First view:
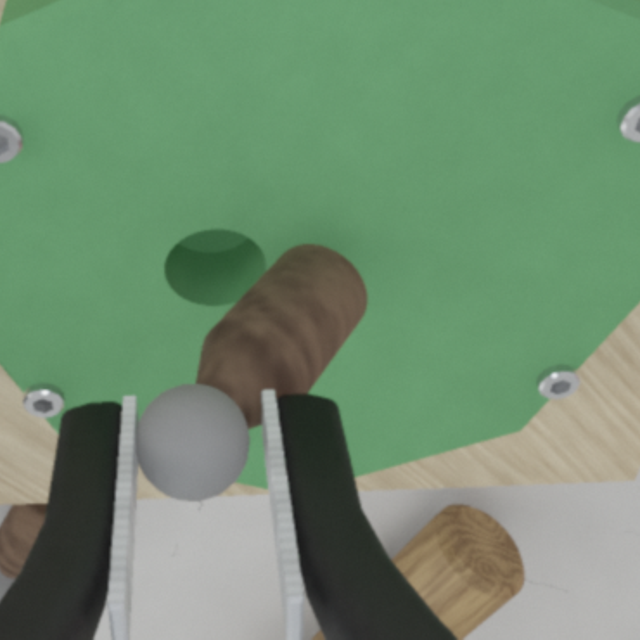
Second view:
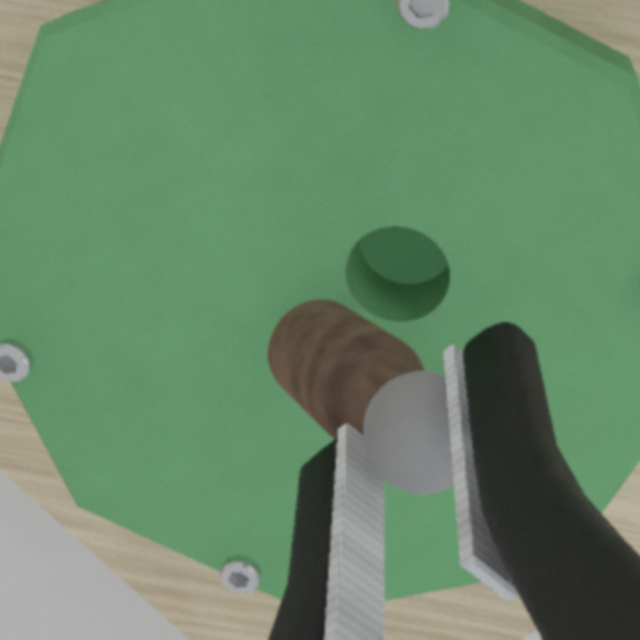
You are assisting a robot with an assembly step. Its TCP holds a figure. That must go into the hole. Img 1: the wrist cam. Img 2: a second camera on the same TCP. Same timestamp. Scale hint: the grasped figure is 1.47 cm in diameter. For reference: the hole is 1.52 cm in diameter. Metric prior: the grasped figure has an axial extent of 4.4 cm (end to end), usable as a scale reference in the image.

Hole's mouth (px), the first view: (215, 268)
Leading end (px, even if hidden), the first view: (320, 287)
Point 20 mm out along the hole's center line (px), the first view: (222, 369)
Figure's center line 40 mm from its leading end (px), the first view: (179, 457)
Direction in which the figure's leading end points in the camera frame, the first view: [0.49, -0.42, 0.76]
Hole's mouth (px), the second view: (397, 274)
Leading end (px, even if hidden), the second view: (316, 348)
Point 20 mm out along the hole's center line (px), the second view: (378, 343)
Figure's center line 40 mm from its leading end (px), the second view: (433, 440)
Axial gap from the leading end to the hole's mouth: 5 mm
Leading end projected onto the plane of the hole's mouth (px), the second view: (322, 331)
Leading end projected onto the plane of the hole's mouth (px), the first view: (316, 265)
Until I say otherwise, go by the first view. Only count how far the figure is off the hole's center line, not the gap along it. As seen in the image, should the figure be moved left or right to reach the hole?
Left
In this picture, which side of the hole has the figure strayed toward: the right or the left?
It has strayed toward the right.
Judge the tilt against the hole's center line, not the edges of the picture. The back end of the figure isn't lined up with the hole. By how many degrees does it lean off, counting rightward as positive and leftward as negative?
-30°
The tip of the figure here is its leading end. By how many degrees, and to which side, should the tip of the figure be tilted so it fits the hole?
30° to the left
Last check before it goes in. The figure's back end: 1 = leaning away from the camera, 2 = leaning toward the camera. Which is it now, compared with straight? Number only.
2
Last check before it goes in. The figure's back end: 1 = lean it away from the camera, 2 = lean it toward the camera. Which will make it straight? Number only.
1
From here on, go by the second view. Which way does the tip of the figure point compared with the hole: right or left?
Left
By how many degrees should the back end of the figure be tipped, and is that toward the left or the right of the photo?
24°, toward the left.
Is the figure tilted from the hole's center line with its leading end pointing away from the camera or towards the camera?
Away
